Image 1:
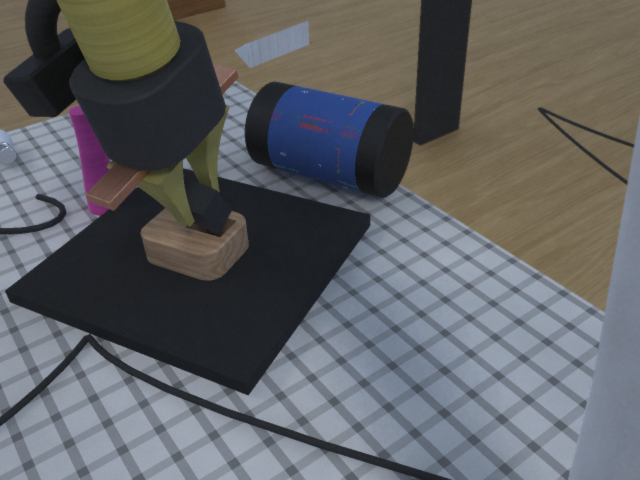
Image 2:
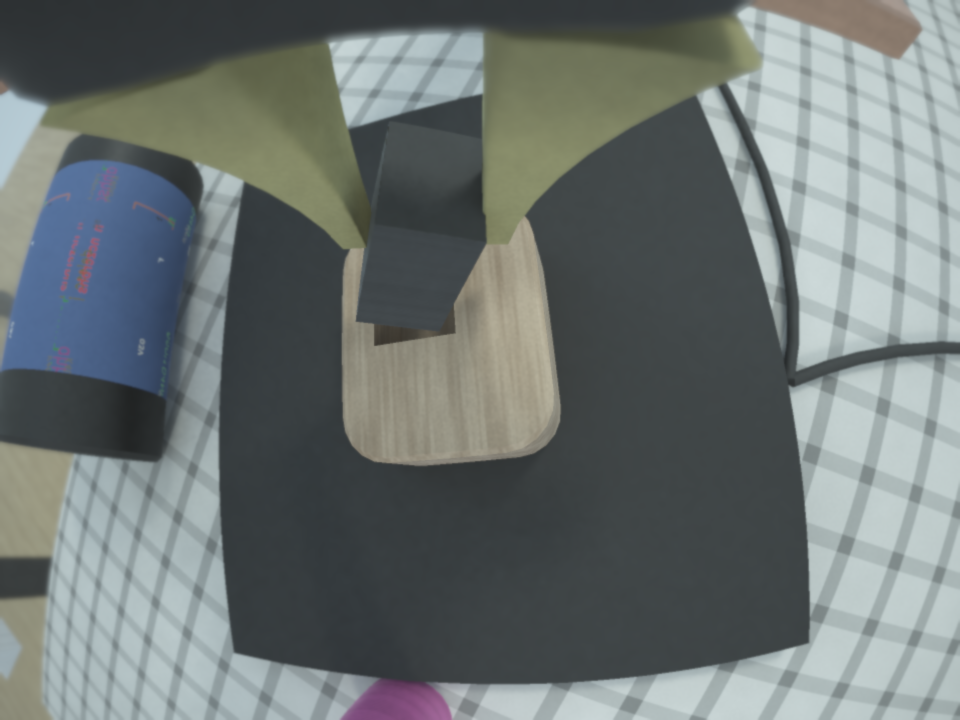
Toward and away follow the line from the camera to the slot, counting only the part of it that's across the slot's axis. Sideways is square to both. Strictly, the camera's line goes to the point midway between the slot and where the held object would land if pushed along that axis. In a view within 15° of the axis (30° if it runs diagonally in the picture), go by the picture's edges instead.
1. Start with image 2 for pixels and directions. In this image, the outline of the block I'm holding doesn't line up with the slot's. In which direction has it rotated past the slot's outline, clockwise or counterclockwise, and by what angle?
Clockwise, 3.8°.
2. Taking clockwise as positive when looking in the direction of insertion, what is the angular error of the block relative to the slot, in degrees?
3.8°
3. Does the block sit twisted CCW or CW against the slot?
It sits twisted 3.8° CW.
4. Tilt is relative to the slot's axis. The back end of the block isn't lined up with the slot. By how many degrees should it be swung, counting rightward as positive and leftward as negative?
-29.6°
